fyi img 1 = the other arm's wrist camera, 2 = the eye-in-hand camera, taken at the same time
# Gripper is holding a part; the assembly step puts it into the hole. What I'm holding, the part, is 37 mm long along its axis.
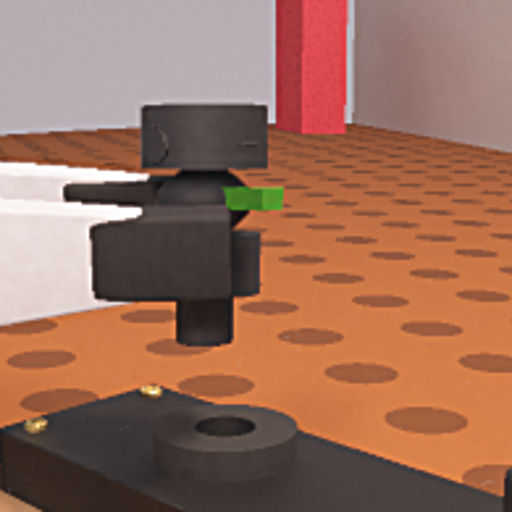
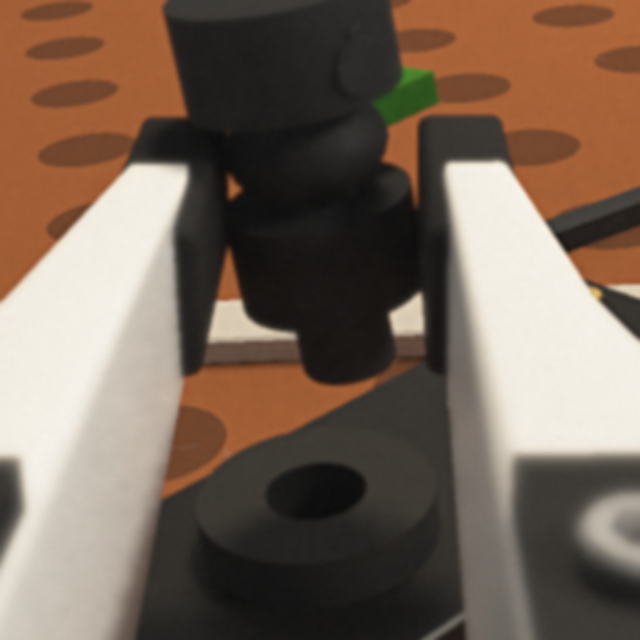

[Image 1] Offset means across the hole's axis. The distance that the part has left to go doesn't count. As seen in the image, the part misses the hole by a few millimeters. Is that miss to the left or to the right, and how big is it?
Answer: To the left, 3.2 mm
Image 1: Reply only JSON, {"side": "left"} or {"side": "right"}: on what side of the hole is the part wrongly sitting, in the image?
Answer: {"side": "left"}
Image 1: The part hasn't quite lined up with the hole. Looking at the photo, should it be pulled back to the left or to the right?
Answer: It should be pulled back to the right.
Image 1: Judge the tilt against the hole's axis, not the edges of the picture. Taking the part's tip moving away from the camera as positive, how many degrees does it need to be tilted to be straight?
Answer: 5°
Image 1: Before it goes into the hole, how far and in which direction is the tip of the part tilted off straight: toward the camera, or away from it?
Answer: 5° toward the camera
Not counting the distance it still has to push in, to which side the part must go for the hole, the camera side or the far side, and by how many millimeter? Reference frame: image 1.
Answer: To the far side, 5.1 mm.
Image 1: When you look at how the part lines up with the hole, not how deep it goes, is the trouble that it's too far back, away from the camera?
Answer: No
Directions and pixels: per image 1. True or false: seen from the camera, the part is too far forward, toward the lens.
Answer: True
